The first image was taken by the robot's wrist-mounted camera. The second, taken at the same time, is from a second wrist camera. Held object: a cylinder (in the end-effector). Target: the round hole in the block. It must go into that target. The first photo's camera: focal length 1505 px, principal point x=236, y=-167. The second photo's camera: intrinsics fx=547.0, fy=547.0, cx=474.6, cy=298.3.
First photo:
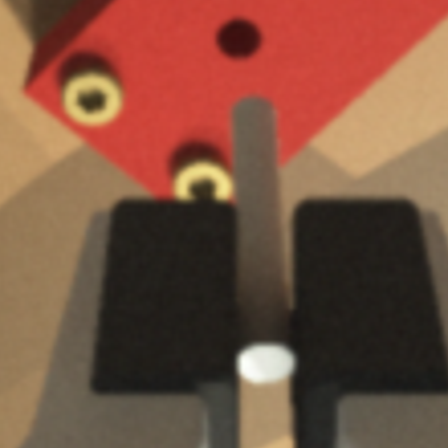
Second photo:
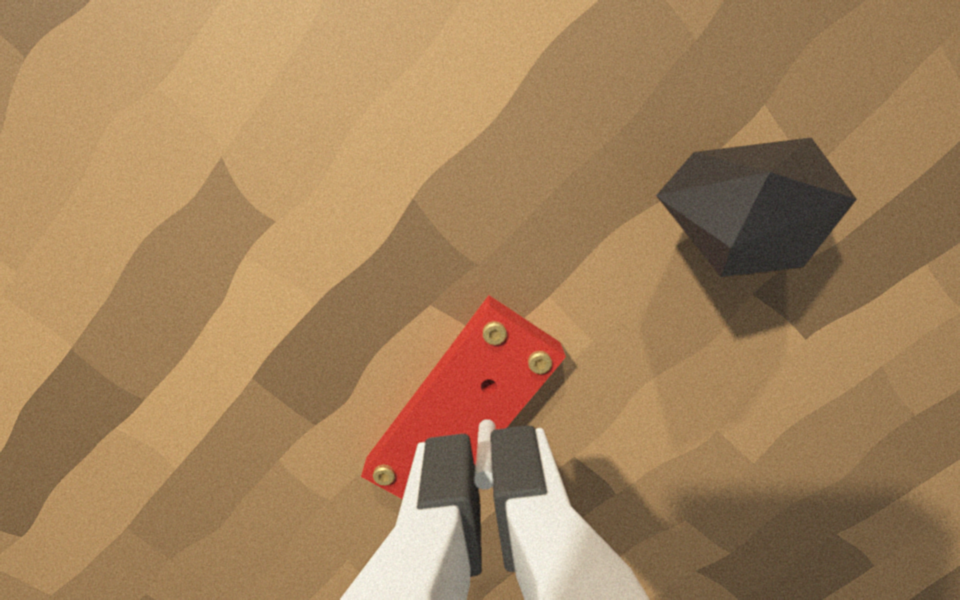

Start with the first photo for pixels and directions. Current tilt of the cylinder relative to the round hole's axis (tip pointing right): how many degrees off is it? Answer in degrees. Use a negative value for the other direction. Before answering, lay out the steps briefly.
Tip at x=253, y=112
20 mm back along its center line: x=261, y=276
If it were straight, that would be at x=257, y=239
The difference has a component of 3.8 px right
At about 11.95 px/mm, that's 3.8 / 11.95 = 0.3 mm
Its back end leans asin(0.3 / 20) = 1° that way, so its tip points left
=> -1
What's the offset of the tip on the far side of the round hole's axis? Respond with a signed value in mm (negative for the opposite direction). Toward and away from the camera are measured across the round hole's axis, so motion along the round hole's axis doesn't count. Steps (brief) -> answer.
The first photo: tip at x=253, y=112, round hole at x=238, y=39
The second photo: tip at x=487, y=427, round hole at x=488, y=386
Let g be the gap along the axis, d the offset away from the first photo's camera, and s the offset to the right in the first photo
s ≈ 1.2 mm
In the first photo it looks 7.0 mm out along the axis: 0.48 g + 0.88 d - 0.01 s = 7.0
In the second photo it looks 10.9 mm out along the axis: 0.5 g - 0.86 d + 0.09 s = 10.9
Solving: g = 18.2 mm, d = -2.0 mm
=> -2.0
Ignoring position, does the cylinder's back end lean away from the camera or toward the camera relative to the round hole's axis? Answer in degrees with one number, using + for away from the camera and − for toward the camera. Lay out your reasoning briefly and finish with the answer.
If it were straight, the cylinder would be seen about 31° from end-on
It's seen about 43° from end-on
Its back end leans 43 - 31 = 12° away from the camera, so its tip points toward the camera
=> 12
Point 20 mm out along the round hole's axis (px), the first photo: x=240, y=140
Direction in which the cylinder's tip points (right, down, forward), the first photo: [-0.03, -0.53, 0.85]
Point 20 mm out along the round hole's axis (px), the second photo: x=491, y=424
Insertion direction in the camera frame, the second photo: [-0.01, -0.35, 0.94]
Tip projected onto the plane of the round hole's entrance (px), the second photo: x=485, y=392
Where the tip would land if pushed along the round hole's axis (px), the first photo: x=250, y=22
